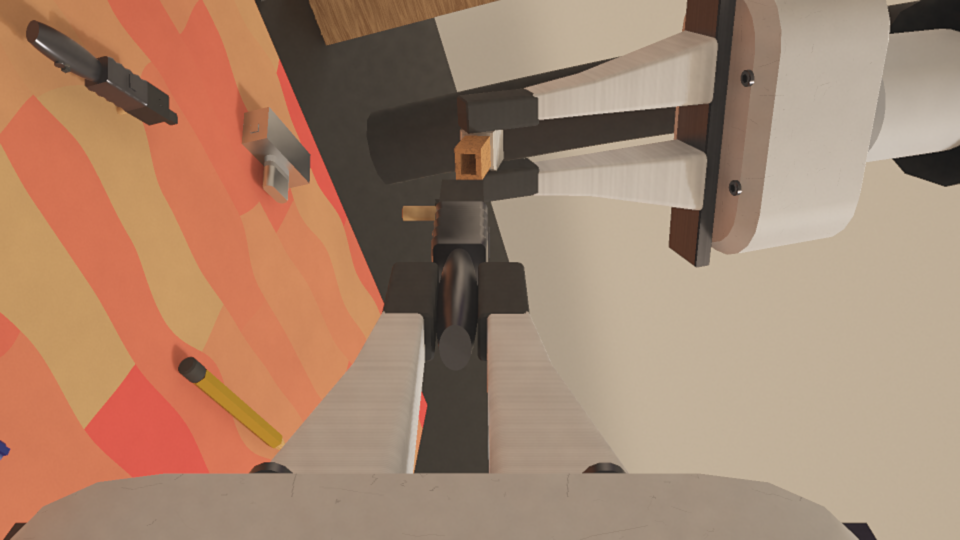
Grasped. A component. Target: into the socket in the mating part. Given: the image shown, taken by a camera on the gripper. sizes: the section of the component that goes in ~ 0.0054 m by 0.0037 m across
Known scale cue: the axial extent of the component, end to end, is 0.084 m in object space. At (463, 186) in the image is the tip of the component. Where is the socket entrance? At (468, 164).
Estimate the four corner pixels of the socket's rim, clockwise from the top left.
(460, 153), (475, 154), (476, 174), (461, 174)
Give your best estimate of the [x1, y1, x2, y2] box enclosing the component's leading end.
[458, 180, 468, 193]
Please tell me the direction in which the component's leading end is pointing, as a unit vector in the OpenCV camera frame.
[0.00, -0.44, 0.90]
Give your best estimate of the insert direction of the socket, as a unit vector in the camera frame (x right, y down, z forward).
[0.21, -0.43, 0.88]
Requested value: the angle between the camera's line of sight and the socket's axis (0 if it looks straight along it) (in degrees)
22 degrees
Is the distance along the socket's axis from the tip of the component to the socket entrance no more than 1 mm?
no
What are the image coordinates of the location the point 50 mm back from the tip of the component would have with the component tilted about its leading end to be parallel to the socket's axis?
(412, 262)
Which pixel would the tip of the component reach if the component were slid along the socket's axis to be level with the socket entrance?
(468, 178)
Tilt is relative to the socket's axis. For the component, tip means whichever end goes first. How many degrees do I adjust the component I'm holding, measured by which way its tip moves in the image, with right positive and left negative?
12°
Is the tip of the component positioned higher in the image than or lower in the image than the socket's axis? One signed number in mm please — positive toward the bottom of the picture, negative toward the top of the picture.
4.3
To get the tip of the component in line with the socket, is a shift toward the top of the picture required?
yes
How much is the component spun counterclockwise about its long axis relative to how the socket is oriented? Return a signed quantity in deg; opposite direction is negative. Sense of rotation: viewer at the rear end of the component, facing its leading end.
-2
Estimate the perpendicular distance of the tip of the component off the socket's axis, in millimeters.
4.3 mm
